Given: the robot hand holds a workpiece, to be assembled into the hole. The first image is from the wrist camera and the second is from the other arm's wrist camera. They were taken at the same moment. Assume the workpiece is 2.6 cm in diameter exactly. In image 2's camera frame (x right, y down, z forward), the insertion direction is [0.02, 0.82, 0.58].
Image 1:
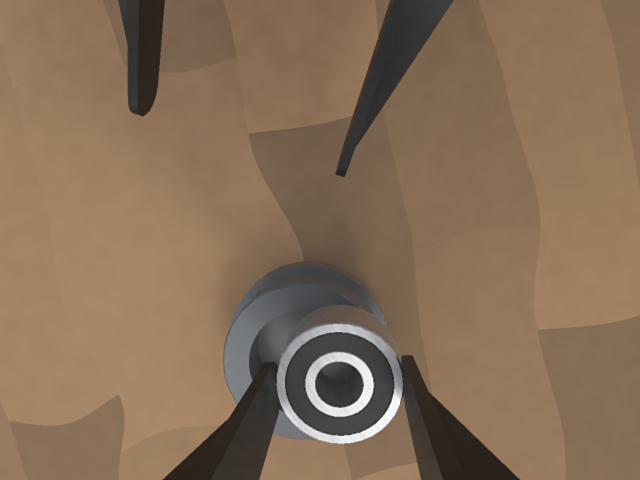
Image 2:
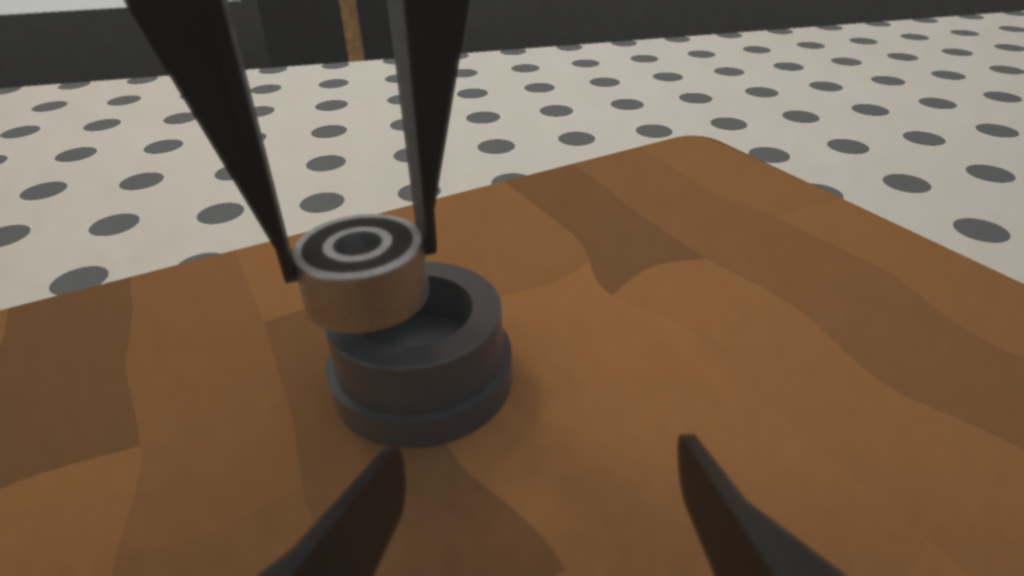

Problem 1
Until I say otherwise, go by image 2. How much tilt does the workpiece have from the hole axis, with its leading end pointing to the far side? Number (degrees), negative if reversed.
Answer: -1.3
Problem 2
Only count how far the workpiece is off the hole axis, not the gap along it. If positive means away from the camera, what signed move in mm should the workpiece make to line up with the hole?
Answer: +4.7 mm
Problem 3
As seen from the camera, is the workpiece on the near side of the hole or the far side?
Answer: near
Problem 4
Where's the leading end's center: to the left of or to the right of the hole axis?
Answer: left
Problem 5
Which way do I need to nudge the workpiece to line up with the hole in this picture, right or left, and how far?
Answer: Right, 9.3 mm
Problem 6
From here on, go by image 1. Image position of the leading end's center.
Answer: (340, 360)
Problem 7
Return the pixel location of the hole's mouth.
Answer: (302, 364)
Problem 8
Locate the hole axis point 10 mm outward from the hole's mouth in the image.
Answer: (298, 380)
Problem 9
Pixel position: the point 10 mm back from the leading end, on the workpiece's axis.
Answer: (339, 379)
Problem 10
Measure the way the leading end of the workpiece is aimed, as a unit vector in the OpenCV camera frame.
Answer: [0.06, -0.15, 0.99]
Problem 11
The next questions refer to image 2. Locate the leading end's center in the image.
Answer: (367, 295)
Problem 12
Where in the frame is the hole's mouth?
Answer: (413, 308)
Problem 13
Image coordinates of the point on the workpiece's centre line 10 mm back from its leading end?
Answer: (359, 254)
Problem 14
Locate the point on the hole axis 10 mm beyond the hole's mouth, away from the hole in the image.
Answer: (408, 272)
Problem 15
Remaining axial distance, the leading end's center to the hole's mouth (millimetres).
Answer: 8.9 mm
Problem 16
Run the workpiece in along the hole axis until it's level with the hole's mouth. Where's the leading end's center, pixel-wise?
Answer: (373, 328)
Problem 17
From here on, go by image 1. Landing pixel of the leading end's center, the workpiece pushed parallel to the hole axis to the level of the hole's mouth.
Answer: (341, 347)
